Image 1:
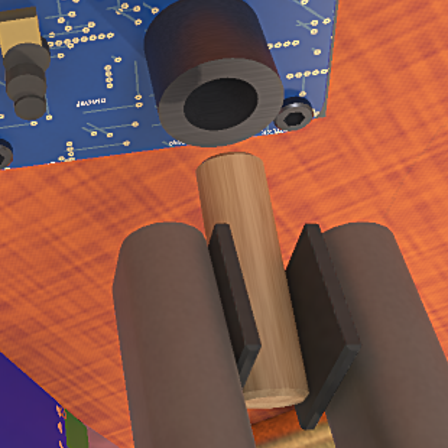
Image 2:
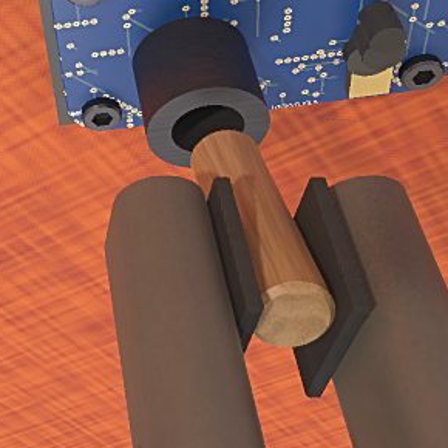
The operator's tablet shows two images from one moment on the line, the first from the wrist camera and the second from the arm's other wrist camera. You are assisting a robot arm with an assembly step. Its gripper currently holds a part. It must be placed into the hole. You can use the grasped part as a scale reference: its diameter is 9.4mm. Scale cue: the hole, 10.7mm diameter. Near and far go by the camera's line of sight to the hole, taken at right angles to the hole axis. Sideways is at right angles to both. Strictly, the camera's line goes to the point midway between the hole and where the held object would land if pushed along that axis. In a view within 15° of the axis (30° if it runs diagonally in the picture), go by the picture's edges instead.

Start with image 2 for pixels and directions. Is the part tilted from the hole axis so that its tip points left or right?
Left

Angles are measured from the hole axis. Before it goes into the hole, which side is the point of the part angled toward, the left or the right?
It's angled toward the left.

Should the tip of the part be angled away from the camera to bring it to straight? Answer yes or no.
no

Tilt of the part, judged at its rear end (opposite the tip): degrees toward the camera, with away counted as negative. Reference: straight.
17°

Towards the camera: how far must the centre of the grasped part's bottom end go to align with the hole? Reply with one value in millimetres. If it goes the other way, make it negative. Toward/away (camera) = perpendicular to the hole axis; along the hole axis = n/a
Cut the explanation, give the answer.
-3

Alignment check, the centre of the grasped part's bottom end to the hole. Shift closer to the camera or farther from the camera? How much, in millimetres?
Farther, 3 mm
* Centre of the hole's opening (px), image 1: (220, 104)
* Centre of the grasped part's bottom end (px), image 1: (228, 163)
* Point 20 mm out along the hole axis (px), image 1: (252, 212)
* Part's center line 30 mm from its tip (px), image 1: (266, 379)
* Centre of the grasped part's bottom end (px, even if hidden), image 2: (223, 156)
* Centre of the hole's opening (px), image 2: (207, 129)
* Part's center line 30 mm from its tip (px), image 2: (286, 302)
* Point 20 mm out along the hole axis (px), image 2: (237, 242)
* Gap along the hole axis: 8 mm
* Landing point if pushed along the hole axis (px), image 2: (211, 112)
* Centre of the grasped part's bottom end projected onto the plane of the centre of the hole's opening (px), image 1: (216, 122)
